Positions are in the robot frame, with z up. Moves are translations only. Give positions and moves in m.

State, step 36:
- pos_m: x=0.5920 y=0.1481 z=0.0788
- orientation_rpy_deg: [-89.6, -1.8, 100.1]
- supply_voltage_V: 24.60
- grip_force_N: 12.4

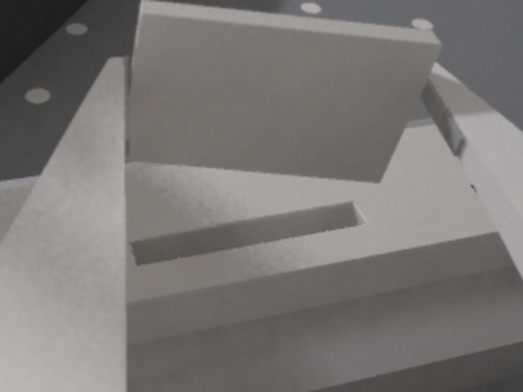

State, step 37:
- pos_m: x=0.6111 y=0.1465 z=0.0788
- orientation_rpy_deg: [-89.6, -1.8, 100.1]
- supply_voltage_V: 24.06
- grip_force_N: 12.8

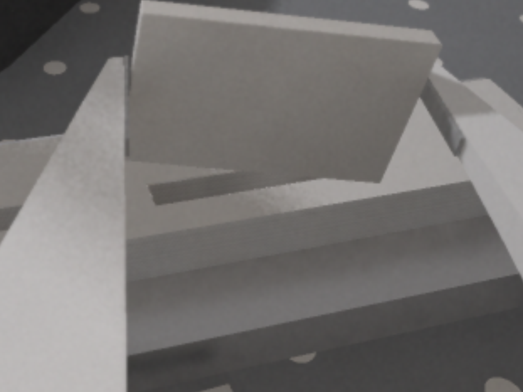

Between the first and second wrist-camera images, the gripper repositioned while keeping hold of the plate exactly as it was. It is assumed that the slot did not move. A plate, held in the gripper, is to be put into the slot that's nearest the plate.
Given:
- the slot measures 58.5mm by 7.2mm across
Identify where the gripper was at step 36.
x=0.5920 y=0.1481 z=0.0788

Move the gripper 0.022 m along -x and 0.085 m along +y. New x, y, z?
x=0.5891 y=0.2315 z=0.0788
